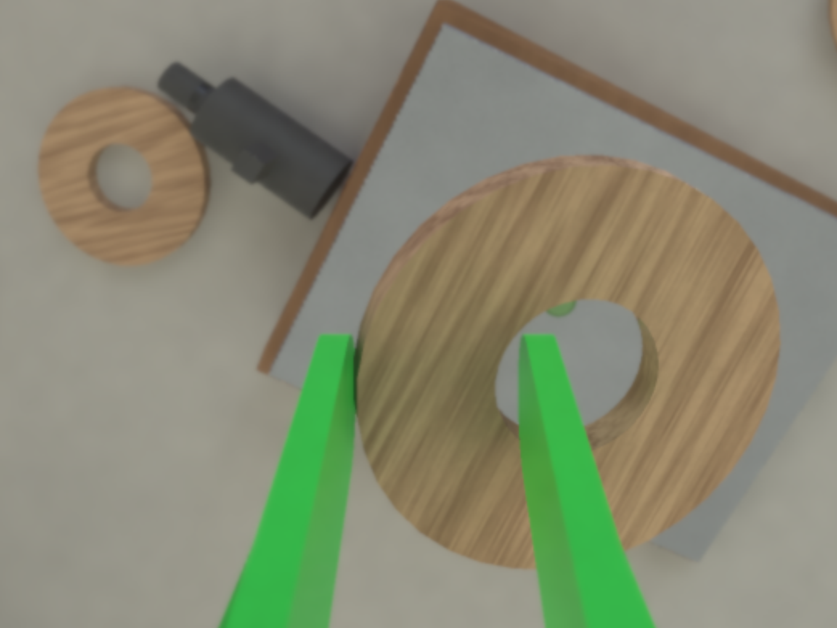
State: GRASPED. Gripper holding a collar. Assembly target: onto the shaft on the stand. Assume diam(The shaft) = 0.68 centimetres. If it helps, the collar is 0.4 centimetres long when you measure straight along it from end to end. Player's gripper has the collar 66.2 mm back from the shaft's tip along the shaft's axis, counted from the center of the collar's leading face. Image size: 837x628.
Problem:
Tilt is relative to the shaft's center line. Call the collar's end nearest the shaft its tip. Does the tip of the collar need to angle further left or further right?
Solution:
Further right
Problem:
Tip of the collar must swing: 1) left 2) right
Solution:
2
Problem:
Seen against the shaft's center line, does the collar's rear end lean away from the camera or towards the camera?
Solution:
Away
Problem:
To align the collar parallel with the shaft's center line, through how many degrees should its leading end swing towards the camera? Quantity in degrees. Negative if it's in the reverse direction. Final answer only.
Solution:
-4
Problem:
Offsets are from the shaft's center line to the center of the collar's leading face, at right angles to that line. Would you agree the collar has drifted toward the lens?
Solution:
Yes
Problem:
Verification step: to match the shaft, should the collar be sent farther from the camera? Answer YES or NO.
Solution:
YES
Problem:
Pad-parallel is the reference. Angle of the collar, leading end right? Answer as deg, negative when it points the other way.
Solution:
-12
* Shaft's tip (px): (559,303)
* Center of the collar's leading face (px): (565,359)
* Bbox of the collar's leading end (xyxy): [352, 154, 758, 542]
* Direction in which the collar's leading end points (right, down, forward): [-0.20, -0.24, 0.95]
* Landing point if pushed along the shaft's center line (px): (514,177)
